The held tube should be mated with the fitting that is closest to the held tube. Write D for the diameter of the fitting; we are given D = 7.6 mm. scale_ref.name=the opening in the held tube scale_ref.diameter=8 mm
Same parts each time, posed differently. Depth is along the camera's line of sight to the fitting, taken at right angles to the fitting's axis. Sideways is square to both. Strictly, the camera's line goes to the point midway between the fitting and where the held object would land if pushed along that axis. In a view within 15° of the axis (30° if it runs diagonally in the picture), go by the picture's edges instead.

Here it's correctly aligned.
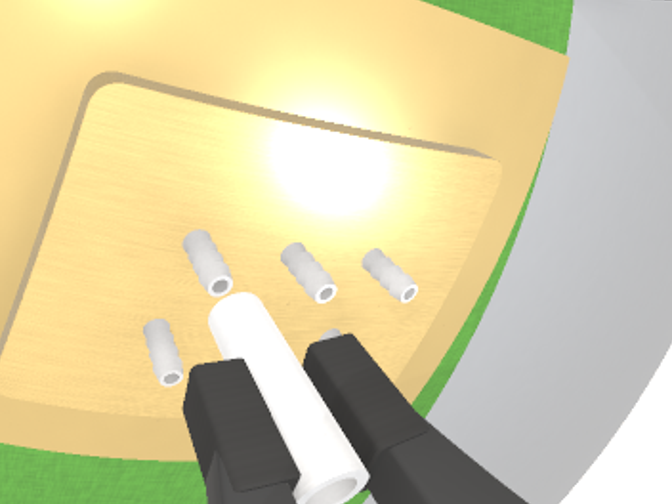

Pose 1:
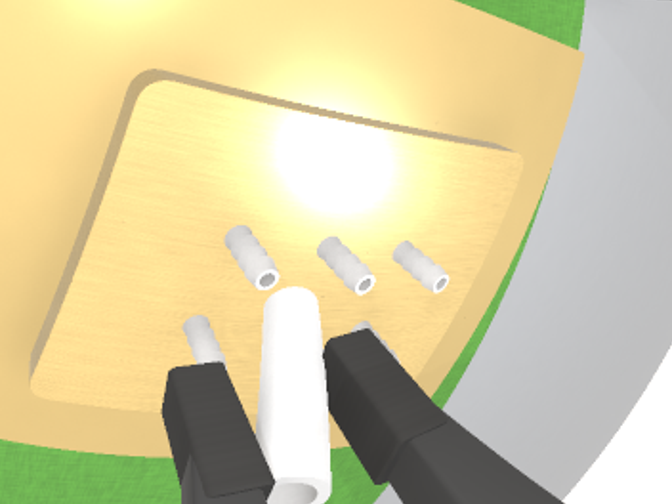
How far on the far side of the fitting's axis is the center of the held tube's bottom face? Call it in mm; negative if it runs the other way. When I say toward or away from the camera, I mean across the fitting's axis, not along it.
1.1
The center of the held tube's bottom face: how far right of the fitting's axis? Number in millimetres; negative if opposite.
0.8
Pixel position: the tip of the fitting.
(267,280)
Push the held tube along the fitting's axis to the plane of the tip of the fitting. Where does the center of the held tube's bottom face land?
(272,280)

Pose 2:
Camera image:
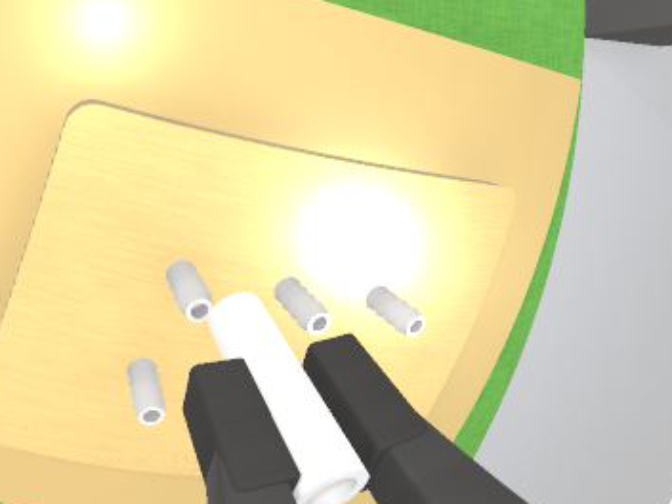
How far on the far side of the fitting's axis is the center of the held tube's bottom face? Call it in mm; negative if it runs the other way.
3.3
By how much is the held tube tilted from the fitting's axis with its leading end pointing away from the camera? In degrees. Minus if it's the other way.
-11
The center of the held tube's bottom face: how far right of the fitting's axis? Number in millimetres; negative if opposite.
6.0
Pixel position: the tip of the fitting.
(199,311)
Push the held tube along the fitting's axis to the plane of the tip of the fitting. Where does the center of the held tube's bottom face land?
(231,307)

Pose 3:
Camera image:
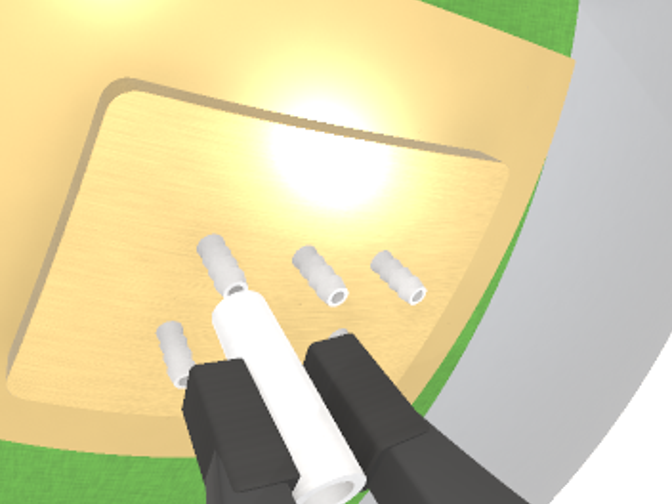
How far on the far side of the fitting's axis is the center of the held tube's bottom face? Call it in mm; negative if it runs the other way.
-4.0
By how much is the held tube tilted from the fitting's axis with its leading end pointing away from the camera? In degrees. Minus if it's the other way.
1
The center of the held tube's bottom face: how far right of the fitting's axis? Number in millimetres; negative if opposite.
-1.5
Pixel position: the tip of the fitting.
(235,292)
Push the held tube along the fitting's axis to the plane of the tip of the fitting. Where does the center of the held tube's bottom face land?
(224,284)

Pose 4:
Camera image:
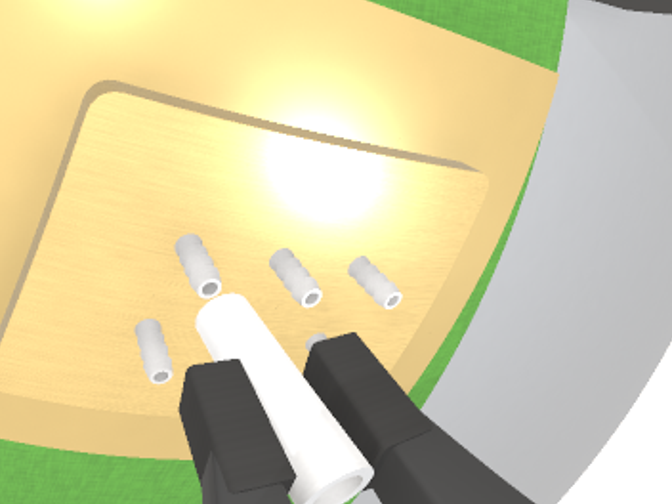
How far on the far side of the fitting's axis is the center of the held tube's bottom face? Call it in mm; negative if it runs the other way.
-4.6
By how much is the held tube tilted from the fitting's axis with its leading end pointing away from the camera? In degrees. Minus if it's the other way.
-3
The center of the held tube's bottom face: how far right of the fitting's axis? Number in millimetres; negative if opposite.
-0.1
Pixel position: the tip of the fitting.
(209,288)
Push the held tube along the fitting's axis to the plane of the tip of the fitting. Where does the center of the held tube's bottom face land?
(202,276)

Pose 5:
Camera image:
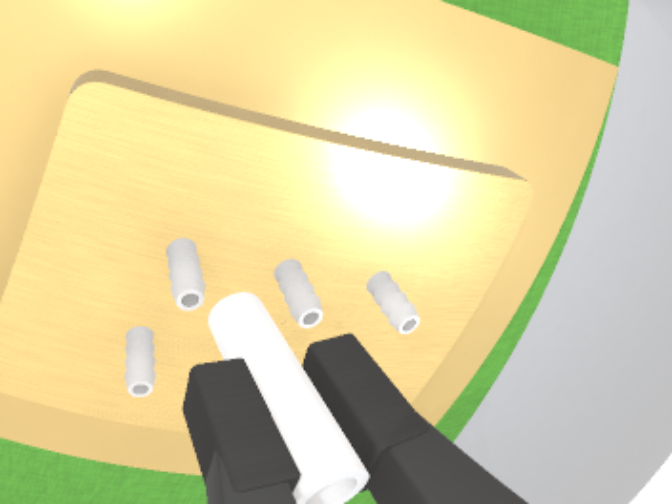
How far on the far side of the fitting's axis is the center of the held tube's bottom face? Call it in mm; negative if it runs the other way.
3.3
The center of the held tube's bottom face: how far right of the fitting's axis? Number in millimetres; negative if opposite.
8.4
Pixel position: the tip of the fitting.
(190,300)
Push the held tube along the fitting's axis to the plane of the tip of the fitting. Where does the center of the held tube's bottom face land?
(231,301)

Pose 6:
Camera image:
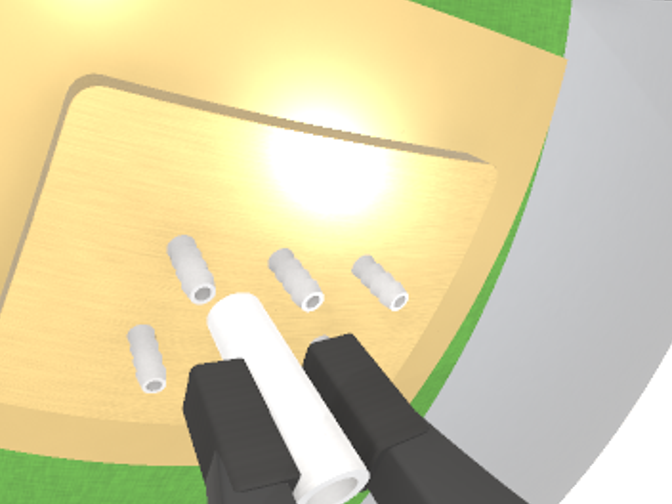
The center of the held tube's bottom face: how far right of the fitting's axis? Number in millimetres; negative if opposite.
3.9
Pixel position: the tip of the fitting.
(203,294)
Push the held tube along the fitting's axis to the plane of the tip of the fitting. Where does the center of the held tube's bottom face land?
(221,291)

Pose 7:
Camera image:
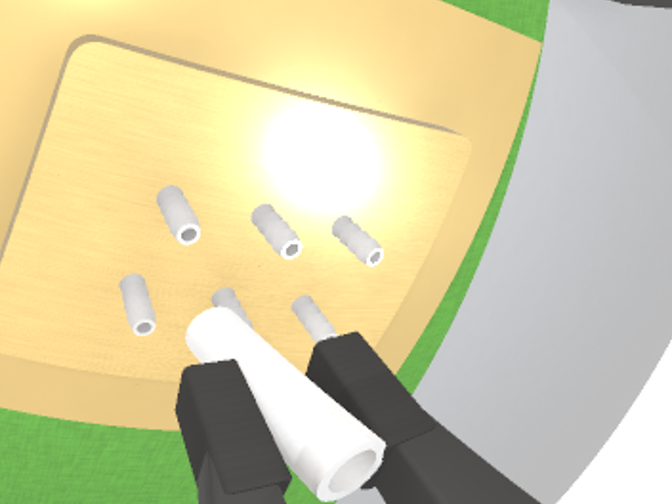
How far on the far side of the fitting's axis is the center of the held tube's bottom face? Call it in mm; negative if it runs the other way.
9.3
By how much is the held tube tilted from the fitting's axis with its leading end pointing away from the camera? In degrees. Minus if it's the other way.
5
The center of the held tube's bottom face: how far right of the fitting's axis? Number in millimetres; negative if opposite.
-4.6
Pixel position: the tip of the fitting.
(188,234)
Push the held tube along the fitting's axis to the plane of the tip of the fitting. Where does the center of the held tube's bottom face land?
(184,269)
